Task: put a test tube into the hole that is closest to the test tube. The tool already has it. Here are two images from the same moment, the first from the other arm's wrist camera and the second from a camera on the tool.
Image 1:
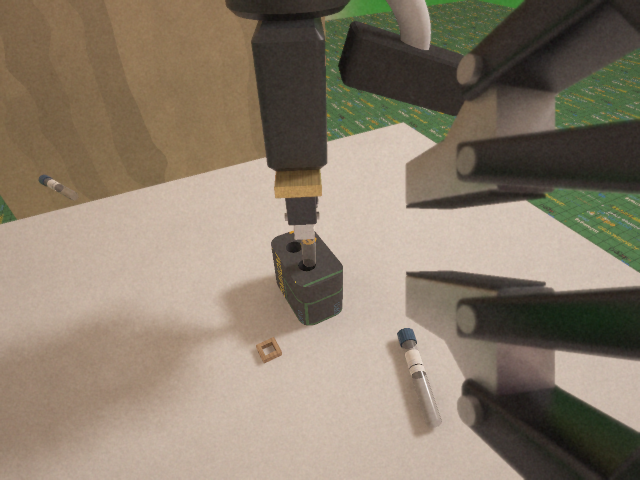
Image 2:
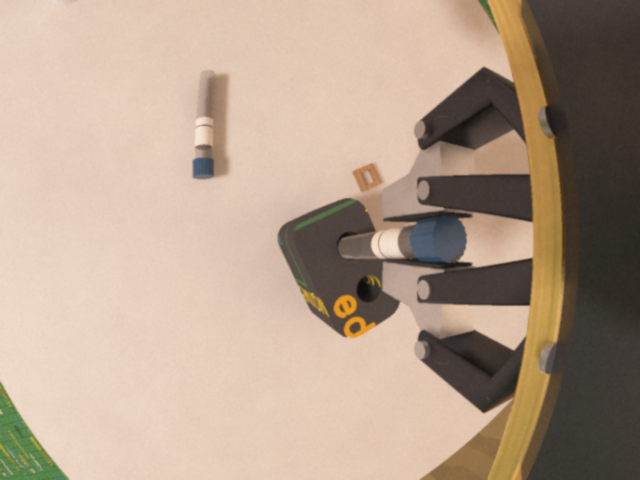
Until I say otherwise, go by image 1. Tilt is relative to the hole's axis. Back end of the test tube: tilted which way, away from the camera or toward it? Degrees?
Toward the camera, 3°
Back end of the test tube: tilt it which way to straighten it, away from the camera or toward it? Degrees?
Away from the camera, 3°
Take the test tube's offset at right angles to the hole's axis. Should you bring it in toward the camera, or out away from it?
In toward the camera
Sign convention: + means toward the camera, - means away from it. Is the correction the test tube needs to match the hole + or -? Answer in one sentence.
The correction is +.
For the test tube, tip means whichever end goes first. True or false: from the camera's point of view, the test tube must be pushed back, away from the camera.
False
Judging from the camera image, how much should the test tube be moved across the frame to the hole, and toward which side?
2 mm toward the left
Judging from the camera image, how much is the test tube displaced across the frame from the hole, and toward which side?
2 mm toward the right
